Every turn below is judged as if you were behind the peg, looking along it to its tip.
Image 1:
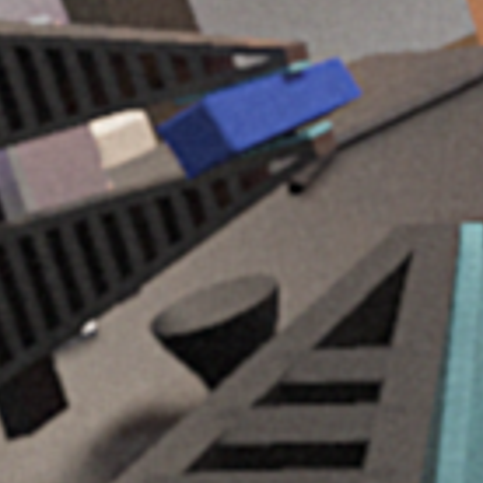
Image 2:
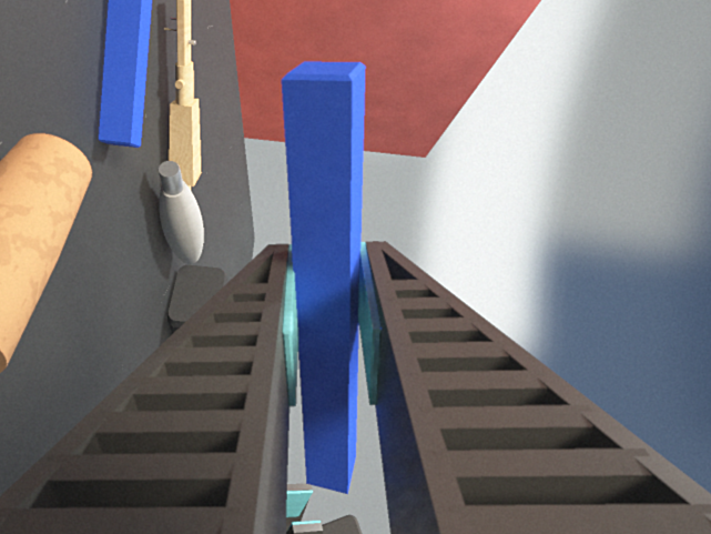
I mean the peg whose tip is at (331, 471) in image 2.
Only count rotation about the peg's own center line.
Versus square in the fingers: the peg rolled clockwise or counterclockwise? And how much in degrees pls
clockwise, 15°
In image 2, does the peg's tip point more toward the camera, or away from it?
away
